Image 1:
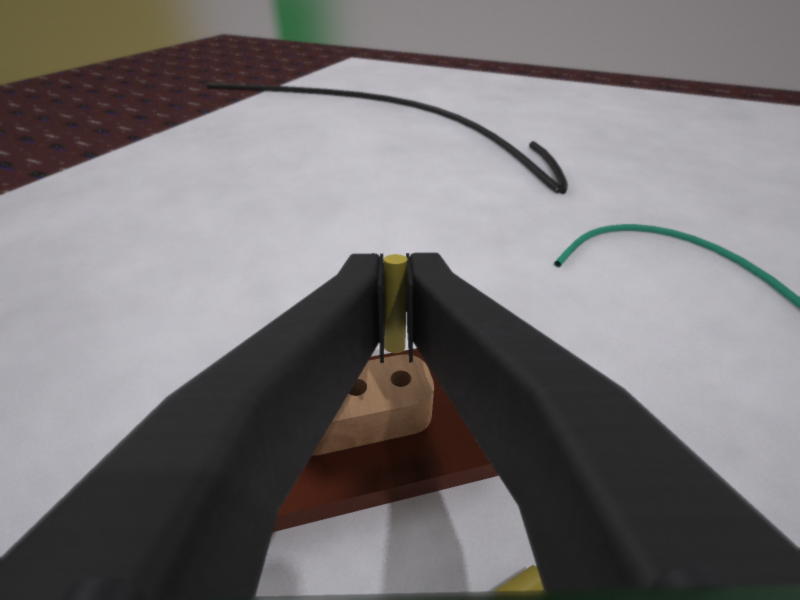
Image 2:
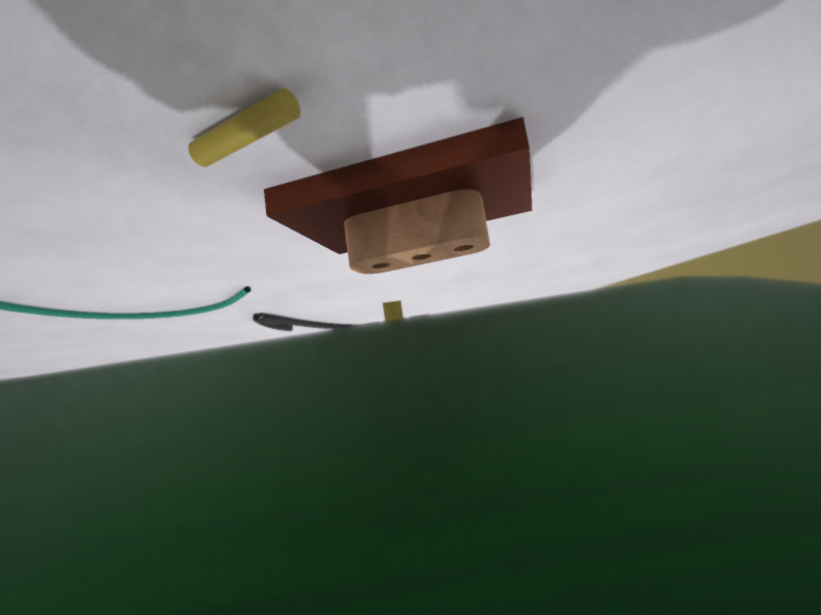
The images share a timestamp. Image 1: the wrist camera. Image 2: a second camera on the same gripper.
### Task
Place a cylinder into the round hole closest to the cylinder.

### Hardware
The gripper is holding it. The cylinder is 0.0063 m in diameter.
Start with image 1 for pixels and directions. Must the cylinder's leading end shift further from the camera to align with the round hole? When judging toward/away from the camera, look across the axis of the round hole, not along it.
No

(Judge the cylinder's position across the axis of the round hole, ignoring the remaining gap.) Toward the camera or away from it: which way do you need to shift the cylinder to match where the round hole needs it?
Toward

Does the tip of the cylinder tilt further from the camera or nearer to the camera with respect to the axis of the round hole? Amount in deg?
Nearer, 10°

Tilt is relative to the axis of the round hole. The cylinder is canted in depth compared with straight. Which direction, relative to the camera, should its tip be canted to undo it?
Away from the camera

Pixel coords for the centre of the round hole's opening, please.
[400, 378]

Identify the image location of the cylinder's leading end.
[395, 346]

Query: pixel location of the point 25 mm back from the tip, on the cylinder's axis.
[395, 271]

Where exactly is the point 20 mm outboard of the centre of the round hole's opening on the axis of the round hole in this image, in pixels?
[400, 332]

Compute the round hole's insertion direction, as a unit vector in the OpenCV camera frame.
[0.00, 0.77, 0.64]

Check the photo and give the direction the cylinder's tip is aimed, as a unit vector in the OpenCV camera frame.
[-0.01, 0.87, 0.49]

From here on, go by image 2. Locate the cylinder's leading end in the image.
[391, 301]

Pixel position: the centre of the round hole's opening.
[381, 265]

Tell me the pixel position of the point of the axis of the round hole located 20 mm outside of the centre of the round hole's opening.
[389, 324]

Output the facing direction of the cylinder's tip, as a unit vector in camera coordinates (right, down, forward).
[-0.14, -0.99, -0.02]

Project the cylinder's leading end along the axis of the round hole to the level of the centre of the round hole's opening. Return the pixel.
[386, 266]

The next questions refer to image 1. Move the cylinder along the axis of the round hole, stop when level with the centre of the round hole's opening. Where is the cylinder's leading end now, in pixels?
[395, 374]
